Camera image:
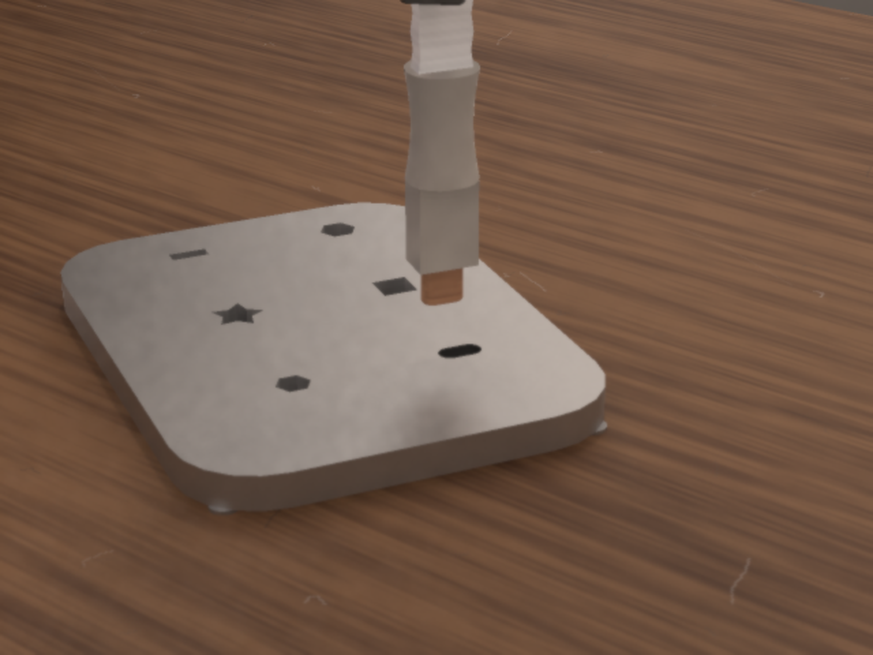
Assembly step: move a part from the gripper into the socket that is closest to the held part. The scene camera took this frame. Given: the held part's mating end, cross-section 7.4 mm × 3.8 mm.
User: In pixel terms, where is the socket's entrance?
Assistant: [459, 351]
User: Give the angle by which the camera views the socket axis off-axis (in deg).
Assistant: 64°
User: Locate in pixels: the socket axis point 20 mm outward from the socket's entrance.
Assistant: [459, 243]
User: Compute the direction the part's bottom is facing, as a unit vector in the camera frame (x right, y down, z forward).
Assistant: [0.00, 0.90, 0.44]
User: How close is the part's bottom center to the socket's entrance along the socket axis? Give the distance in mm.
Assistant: 10.4 mm
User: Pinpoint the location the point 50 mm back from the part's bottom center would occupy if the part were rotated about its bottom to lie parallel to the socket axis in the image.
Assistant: [439, 12]
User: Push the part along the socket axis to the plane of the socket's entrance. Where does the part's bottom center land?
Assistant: [442, 354]
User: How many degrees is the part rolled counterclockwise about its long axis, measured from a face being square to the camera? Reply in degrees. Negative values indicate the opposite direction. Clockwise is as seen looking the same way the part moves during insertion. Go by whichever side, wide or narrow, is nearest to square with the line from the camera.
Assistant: 21
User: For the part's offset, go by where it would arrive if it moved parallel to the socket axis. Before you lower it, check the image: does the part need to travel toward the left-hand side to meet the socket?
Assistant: No
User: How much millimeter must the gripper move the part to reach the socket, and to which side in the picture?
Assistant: 3.0 mm to the right
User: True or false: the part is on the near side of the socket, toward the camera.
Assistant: True
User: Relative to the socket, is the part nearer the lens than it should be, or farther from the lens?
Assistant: Nearer
